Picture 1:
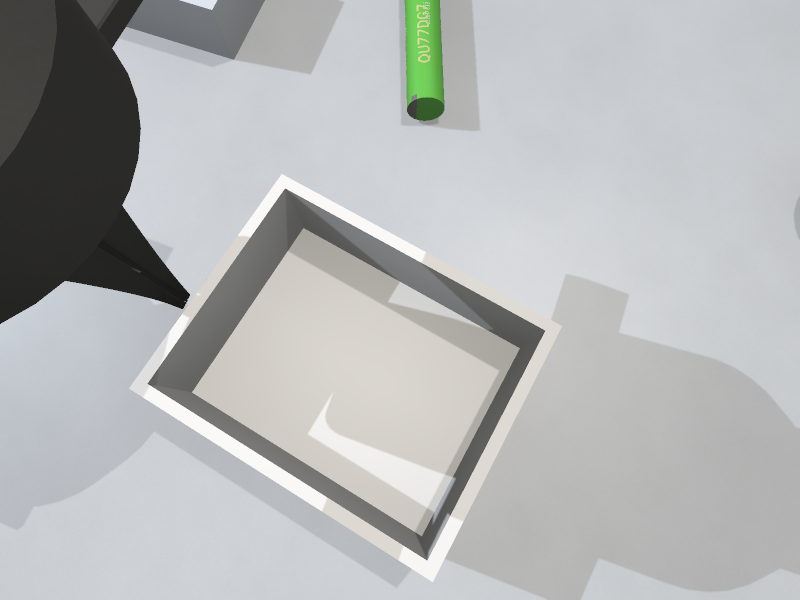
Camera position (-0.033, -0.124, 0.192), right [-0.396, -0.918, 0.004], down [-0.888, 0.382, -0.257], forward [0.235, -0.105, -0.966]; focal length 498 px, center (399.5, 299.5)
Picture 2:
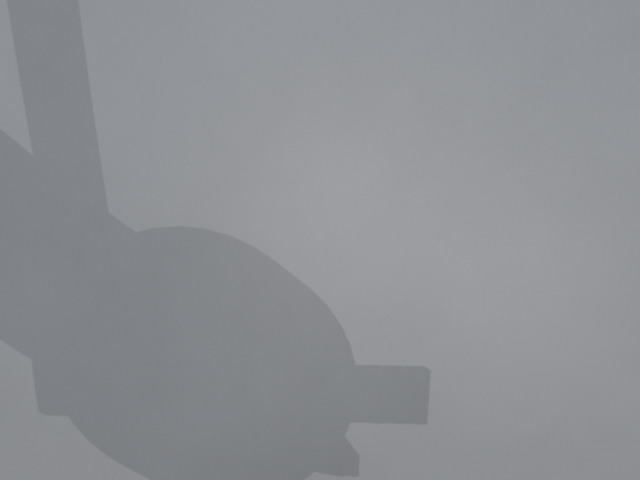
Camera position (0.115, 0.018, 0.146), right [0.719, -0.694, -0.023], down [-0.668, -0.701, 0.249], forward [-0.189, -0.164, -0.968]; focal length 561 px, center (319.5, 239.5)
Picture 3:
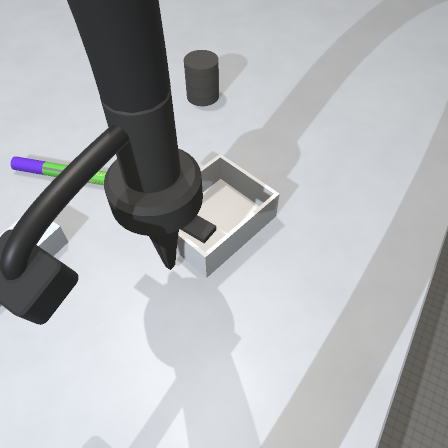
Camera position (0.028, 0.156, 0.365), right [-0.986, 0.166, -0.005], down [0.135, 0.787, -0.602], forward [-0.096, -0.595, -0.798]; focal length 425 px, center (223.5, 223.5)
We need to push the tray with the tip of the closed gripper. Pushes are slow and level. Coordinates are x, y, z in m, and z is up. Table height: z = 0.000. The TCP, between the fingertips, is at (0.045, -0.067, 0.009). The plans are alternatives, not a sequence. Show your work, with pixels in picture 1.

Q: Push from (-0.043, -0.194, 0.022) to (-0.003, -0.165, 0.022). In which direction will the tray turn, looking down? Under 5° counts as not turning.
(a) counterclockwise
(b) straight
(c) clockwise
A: Center of mass: (355, 366)
Path: (600, 375) to (471, 304)
Looking along the push, its line passes 0.039 m right of the center of mass.
Pushing on the right turns it counterclockwise.
Answer: a

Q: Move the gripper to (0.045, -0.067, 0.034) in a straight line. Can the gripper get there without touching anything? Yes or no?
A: Path of the gripper's tip: (179, 299) to (146, 279)
Height above the table: 0.009 m to 0.034 m
Nothing is in the way.
Answer: Yes

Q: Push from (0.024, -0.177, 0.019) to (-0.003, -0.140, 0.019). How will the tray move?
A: Center of mass: (355, 366)
Path: (469, 229) to (407, 334)
Looking along the push, its line passes 0.011 m left of the center of mass.
Pushing on the left turns it clockwise.
Answer: It slides, and turns clockwise by about 5° (seen from above).

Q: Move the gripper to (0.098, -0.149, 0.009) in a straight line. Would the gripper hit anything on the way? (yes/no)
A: Path of the gripper's tip: (179, 299) to (330, 113)
Height above the table: 0.009 m to 0.009 m
Nothing is in the way.
Answer: no

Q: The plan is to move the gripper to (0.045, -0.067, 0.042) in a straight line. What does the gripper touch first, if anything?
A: Path of the gripper's tip: (179, 299) to (134, 272)
Height above the table: 0.009 m to 0.042 m
Nothing is in the way.
Answer: Nothing

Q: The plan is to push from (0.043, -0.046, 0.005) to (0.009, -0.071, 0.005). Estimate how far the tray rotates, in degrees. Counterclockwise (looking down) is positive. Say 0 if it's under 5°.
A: Center of mass: (355, 366)
Path: (132, 326) to (224, 383)
Looking along the push, its line passes 0.029 m right of the center of mass.
Pushing on the right turns it counterclockwise.
Answer: 10

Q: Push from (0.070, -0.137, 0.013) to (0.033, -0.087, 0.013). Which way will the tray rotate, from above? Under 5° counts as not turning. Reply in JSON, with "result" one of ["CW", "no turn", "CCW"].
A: Center of mass: (355, 366)
Path: (327, 175) to (237, 305)
Looking along the push, its line passes 0.050 m right of the center of mass.
Pushing on the right turns it counterclockwise.
Answer: {"result": "CCW"}
